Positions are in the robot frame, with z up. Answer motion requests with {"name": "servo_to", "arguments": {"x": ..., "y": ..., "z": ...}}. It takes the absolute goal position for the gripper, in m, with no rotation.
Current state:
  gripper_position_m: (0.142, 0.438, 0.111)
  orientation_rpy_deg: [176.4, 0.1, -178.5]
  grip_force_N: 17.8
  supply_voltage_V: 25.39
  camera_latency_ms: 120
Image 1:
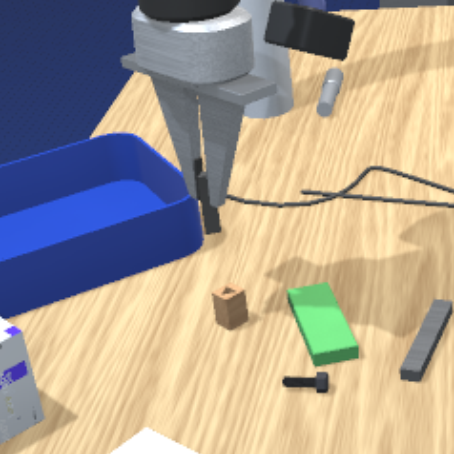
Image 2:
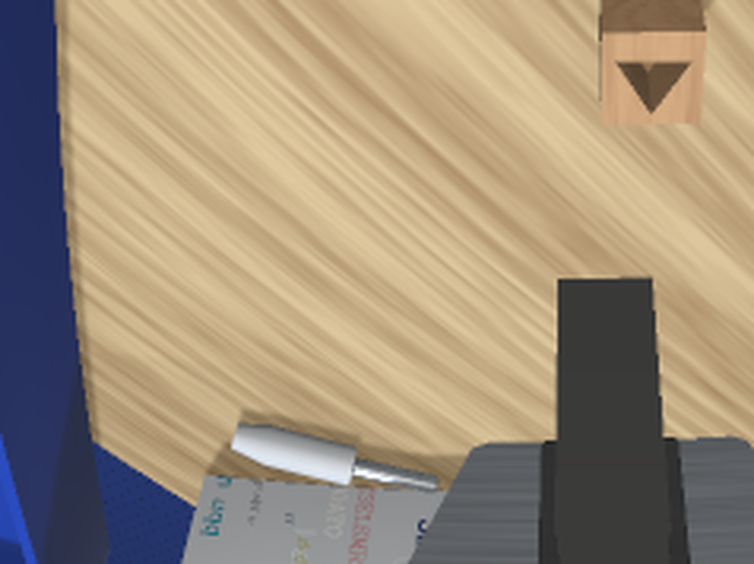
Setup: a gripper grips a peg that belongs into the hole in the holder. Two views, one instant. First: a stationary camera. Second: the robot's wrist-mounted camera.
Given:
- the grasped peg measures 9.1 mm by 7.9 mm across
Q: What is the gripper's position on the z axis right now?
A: 0.111
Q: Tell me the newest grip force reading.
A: 17.8 N
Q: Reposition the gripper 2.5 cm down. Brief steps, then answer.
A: Now at (0.142, 0.438, 0.111)
Move by (0.000, 0.000, -0.025)
x: 0.142 + 0.000 = 0.142
y: 0.438 + 0.000 = 0.438
z: 0.111 - 0.025 = 0.086
=> {"name": "servo_to", "arguments": {"x": 0.142, "y": 0.438, "z": 0.086}}
